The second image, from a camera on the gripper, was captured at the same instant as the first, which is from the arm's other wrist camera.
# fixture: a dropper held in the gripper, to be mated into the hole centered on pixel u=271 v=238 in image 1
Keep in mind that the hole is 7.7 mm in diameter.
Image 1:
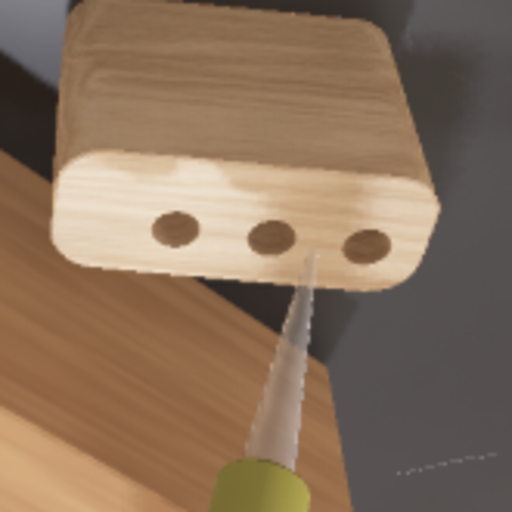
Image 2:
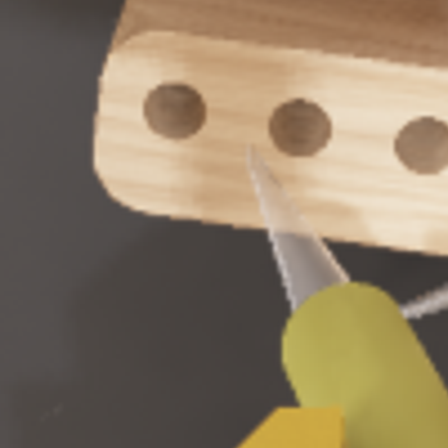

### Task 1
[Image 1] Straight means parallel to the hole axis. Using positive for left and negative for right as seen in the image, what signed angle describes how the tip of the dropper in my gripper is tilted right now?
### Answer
-16°

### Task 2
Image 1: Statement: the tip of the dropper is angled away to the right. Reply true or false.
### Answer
true

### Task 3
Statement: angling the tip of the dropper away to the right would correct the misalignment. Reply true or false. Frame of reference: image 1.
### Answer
false

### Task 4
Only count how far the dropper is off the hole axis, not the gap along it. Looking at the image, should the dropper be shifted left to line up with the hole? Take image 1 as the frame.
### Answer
Yes

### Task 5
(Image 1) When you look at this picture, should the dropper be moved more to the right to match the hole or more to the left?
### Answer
left

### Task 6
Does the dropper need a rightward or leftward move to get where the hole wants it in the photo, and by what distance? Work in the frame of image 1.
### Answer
Leftward, 6 mm
